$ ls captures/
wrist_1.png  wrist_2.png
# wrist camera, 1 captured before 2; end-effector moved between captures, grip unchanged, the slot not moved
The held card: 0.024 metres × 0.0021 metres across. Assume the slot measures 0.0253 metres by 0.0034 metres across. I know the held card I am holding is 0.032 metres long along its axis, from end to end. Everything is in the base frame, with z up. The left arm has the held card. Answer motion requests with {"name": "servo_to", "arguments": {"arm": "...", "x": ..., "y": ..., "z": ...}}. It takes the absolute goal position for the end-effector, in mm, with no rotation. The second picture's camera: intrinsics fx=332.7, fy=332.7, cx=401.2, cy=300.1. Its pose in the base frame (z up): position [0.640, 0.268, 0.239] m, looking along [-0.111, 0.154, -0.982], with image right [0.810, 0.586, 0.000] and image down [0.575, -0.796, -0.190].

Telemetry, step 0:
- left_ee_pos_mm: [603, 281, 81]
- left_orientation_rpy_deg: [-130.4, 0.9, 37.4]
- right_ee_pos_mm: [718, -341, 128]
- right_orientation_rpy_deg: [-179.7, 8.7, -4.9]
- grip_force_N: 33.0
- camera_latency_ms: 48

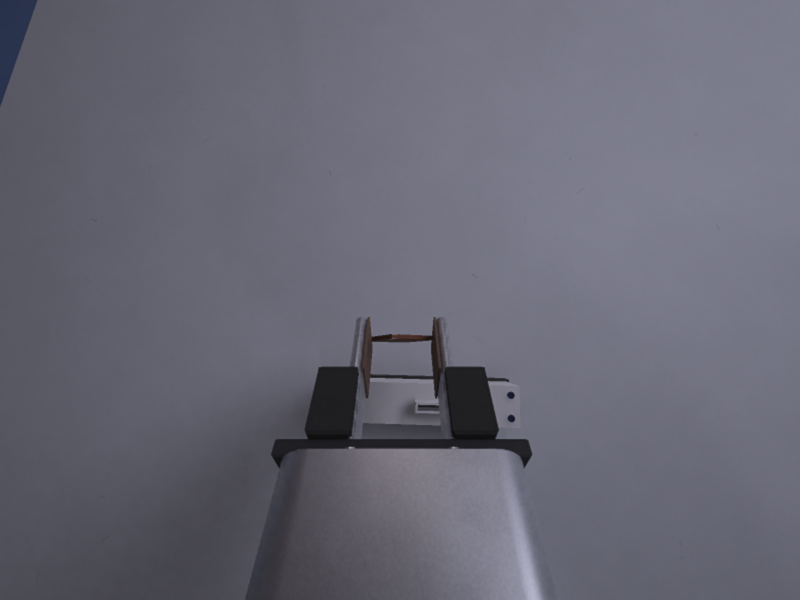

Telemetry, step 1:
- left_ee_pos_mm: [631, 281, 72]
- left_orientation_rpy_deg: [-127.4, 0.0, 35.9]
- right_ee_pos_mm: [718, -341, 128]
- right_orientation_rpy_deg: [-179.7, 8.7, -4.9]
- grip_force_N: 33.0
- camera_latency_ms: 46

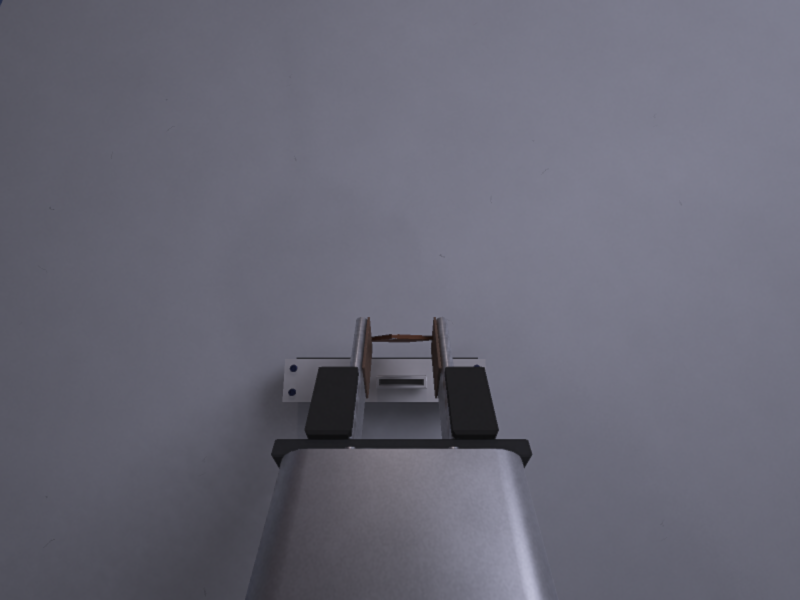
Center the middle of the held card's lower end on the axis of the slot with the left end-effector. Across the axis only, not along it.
{"name": "servo_to", "arguments": {"arm": "left", "x": 652, "y": 268, "z": 72}}
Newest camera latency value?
46 ms
